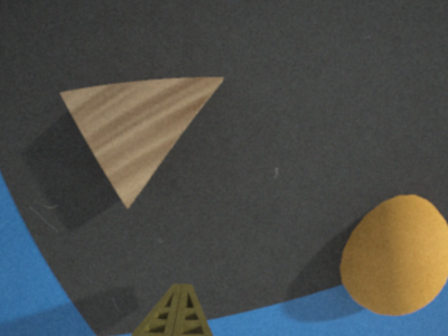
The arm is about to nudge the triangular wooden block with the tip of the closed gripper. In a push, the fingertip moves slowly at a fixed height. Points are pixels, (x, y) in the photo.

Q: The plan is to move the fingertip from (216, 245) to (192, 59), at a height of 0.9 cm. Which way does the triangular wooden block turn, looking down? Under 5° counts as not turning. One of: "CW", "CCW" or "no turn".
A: CCW
